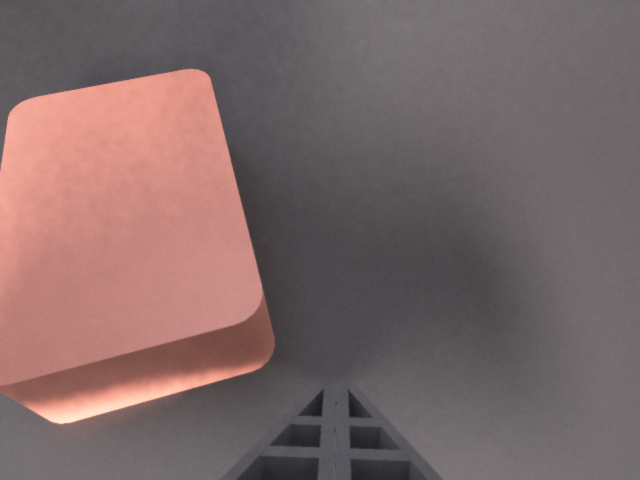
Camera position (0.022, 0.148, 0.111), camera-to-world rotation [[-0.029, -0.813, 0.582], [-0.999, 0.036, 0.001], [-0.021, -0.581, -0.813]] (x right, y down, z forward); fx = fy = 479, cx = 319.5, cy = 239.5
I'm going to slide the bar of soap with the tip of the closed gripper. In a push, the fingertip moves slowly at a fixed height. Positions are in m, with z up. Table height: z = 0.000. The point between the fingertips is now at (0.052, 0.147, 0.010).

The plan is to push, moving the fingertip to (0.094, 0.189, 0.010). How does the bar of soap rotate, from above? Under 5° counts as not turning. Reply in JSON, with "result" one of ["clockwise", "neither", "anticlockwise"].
{"result": "neither"}

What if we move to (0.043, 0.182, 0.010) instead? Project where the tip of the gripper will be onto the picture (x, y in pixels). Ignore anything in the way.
(157, 456)

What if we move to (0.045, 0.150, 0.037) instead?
(313, 397)

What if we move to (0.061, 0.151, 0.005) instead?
(315, 373)

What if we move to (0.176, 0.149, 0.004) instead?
(313, 69)

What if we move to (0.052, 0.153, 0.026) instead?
(302, 379)
